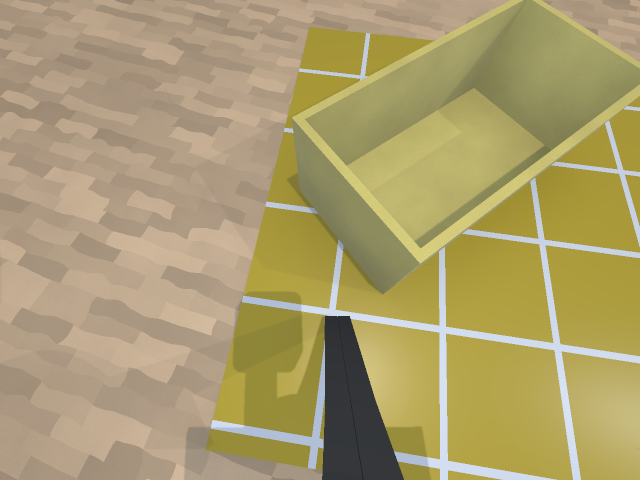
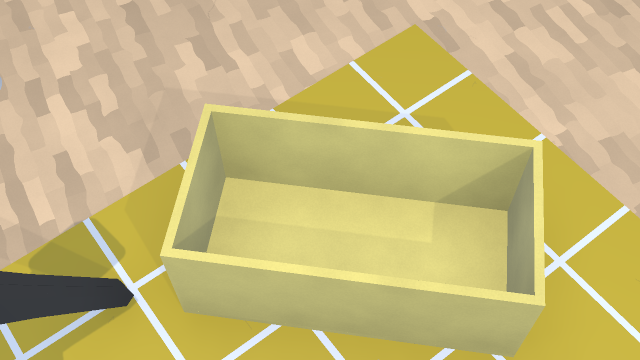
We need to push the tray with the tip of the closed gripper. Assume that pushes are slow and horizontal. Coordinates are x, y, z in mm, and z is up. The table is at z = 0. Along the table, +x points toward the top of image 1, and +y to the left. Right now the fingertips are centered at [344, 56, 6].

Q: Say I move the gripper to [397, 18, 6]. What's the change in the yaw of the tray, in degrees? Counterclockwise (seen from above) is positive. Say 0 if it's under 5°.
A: 0

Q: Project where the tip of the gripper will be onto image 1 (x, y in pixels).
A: [400, 225]
